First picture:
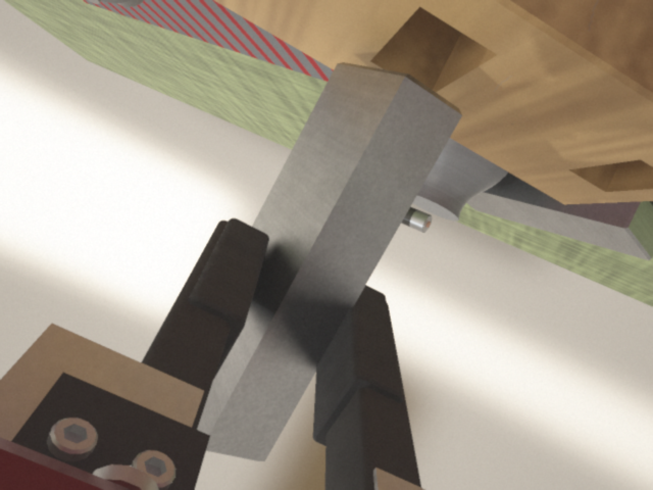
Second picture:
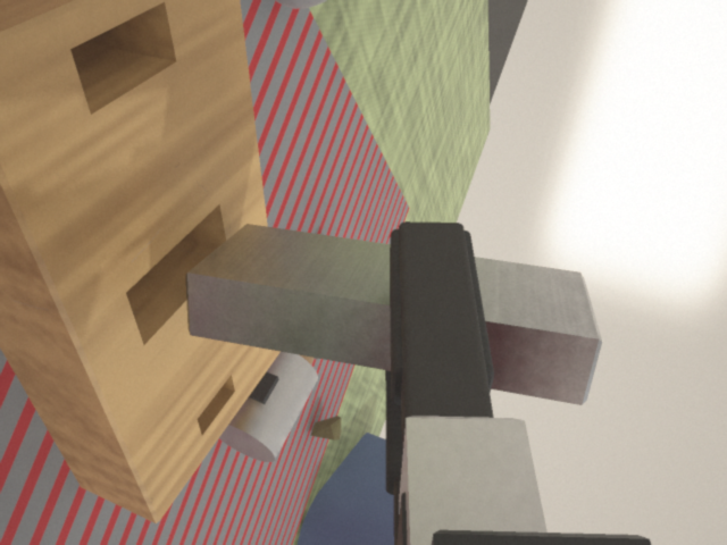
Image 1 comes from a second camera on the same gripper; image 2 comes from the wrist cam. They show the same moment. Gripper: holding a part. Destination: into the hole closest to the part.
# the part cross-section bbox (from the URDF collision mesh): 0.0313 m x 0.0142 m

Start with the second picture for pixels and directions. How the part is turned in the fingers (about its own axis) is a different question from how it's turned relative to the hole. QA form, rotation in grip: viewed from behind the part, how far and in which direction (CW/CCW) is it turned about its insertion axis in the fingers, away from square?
18.5° CW
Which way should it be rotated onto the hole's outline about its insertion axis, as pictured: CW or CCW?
CCW
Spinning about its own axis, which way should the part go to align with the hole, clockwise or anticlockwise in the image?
It should go anticlockwise.
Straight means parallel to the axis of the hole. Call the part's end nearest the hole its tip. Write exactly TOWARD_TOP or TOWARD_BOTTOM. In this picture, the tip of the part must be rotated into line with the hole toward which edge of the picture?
TOWARD_TOP
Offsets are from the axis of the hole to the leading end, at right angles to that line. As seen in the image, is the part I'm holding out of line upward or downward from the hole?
upward
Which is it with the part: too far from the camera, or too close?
Too far from the camera, 4.4 mm.
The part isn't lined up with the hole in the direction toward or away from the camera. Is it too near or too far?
Too far
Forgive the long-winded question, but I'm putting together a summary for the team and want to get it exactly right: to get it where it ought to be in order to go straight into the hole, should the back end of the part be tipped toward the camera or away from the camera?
Toward
